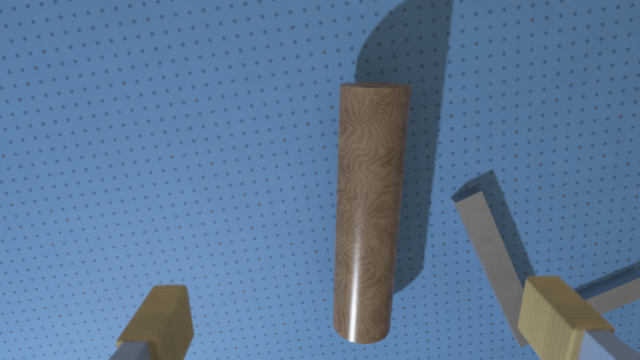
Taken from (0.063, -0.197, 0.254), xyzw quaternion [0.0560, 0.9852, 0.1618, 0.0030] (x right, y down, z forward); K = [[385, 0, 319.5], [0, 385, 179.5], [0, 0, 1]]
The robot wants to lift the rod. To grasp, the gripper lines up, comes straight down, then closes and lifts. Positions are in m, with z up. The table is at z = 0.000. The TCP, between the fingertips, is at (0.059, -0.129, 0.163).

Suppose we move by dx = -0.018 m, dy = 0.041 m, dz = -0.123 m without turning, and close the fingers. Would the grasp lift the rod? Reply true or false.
false

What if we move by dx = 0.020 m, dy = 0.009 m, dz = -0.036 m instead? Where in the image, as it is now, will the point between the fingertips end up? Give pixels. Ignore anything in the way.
(295, 271)

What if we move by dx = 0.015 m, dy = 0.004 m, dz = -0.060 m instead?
(308, 229)

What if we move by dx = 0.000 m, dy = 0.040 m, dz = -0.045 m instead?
(353, 317)

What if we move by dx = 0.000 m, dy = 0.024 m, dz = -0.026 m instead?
(354, 316)

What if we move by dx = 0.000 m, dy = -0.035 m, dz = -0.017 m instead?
(340, 169)

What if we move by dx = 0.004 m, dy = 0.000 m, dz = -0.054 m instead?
(333, 225)
